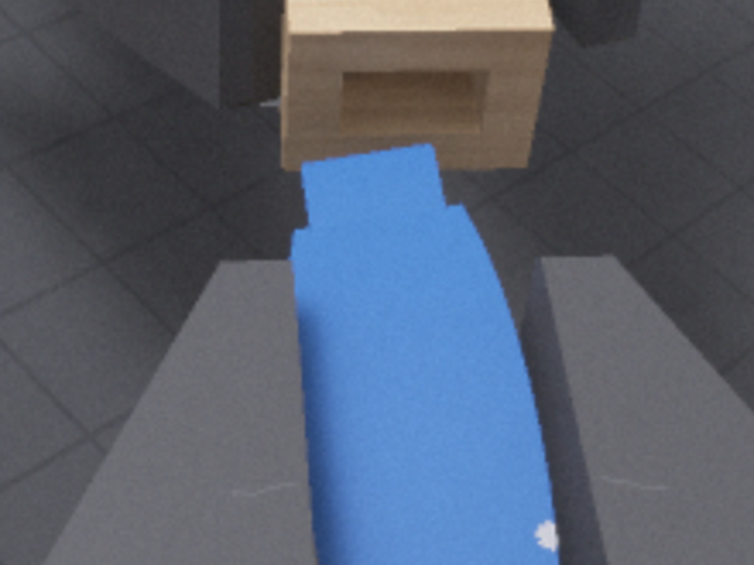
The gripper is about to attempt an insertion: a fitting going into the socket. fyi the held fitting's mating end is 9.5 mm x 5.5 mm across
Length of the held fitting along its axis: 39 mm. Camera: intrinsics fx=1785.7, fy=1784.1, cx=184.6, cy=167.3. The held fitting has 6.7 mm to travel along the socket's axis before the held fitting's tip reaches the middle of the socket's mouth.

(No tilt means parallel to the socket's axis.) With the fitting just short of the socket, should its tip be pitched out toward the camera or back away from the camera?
Back away from the camera
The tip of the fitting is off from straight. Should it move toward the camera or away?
away
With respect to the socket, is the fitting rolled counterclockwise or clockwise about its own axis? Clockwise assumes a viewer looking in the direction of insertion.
counterclockwise
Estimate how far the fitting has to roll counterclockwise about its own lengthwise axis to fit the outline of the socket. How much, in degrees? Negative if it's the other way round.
-8.3
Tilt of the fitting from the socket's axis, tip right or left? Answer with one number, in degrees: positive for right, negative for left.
-3.2
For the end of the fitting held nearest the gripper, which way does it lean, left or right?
right
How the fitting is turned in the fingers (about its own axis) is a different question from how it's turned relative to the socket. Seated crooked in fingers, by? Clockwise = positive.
-8.1°
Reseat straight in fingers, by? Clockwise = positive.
+8.1°
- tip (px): (368, 174)
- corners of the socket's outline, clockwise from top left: (343, 71), (490, 69), (480, 133), (338, 135)
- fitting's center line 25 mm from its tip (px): (423, 484)
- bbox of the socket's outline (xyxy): [338, 69, 490, 135]
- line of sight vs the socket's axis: 46.2°
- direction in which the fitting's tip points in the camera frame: [-0.08, -0.80, 0.60]
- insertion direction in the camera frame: [-0.01, -0.74, 0.67]
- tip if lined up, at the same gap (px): (421, 168)
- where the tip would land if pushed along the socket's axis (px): (362, 109)
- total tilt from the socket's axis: 7.0°
